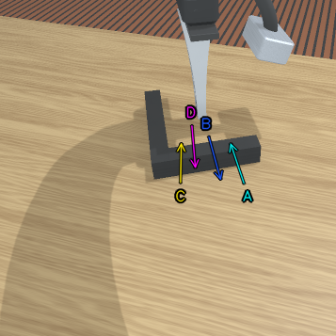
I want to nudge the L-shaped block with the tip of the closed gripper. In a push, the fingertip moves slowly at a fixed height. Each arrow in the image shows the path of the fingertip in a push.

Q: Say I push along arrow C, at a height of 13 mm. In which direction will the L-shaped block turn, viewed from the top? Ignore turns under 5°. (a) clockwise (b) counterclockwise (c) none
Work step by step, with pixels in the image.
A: The push goes from (180, 182) to (181, 143).
In the image, it goes mostly up.
The center of mass is at (180, 140).
The push's line passes through the center of mass.
Pushing up, through the center of mass, slides it with almost no turn.
Answer: c
